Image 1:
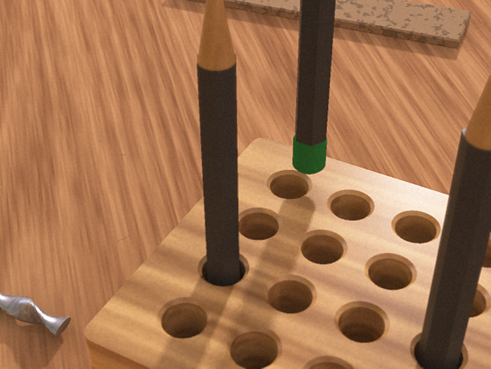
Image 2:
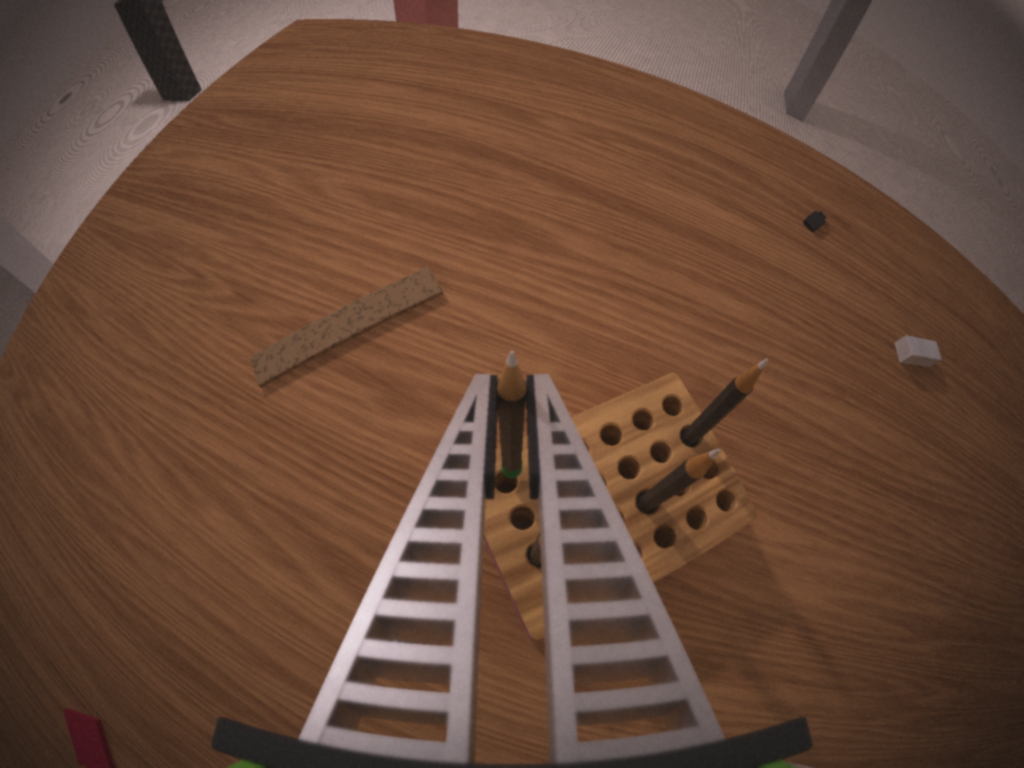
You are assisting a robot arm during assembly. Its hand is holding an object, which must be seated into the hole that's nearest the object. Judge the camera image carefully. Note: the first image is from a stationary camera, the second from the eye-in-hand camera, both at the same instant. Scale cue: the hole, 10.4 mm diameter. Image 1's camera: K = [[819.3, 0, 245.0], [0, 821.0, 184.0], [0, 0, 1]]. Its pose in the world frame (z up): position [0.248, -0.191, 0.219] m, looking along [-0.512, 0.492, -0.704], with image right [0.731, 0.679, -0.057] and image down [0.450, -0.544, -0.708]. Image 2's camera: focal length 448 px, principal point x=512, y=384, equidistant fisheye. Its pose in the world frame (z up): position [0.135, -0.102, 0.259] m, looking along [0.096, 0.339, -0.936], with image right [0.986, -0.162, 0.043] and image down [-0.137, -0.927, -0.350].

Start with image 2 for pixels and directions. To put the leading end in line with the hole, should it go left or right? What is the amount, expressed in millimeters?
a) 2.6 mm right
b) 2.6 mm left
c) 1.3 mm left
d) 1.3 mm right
b

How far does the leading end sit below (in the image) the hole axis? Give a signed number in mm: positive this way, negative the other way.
-4.2

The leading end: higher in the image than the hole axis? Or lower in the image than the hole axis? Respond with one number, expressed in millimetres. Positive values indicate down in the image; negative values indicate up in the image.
-4.2
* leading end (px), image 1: x=308, y=166
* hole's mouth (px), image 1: x=289, y=184
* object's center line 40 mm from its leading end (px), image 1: x=316, y=30
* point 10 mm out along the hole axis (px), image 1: x=290, y=154
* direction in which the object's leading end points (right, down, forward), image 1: [0.01, 0.77, 0.64]
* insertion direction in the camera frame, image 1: [0.01, 0.77, 0.64]
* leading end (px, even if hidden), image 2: x=511, y=468
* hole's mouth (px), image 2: x=505, y=481
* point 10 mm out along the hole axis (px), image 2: x=505, y=475
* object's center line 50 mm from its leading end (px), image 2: x=511, y=428
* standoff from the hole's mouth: 5.6 mm
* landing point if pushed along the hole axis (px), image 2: x=511, y=472
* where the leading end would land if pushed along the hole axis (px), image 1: x=307, y=182

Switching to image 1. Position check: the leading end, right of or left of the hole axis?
right

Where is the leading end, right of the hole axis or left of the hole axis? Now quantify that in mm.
right, 4.9 mm
